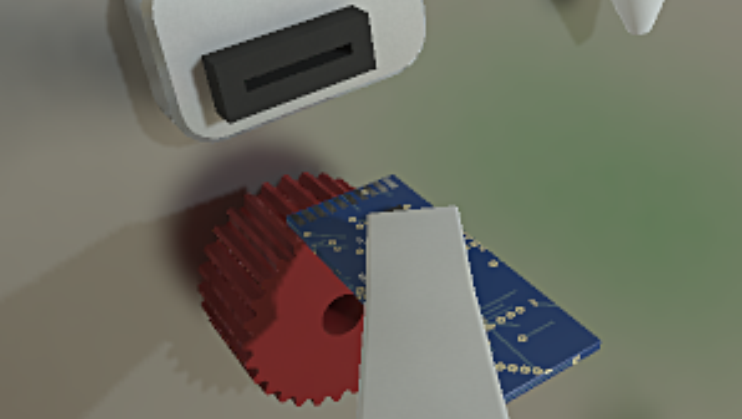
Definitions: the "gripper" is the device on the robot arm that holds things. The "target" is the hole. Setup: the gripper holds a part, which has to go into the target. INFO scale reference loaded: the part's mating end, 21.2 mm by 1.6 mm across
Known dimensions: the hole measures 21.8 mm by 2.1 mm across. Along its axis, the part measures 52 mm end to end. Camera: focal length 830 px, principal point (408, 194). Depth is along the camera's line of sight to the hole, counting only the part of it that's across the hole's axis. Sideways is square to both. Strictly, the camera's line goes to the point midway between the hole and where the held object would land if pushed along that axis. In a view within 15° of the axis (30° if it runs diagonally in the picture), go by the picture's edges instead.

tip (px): (341, 198)
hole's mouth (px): (300, 67)
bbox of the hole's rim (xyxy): [244, 43, 352, 92]
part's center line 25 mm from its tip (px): (423, 272)
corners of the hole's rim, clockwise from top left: (244, 81), (351, 43), (352, 54), (247, 92)
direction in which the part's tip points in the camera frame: [-0.55, -0.45, 0.70]
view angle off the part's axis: 42 degrees
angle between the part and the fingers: 31 degrees
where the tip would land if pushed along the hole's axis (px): (292, 158)

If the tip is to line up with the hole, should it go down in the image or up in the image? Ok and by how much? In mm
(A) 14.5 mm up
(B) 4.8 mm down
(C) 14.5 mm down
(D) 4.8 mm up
A

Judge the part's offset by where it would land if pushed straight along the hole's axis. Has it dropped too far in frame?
Yes

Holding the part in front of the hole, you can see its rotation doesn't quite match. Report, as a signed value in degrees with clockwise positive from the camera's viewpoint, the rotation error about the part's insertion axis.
+3 degrees

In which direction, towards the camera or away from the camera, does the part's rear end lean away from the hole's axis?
away

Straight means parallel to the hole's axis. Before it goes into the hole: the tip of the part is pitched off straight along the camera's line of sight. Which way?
Toward the lens

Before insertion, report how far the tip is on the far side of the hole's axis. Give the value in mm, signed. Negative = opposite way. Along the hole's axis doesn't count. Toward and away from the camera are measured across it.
10.0

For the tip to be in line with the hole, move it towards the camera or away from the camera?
towards

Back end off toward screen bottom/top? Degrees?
Toward screen bottom, 2°

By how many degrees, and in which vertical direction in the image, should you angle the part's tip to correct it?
2° down
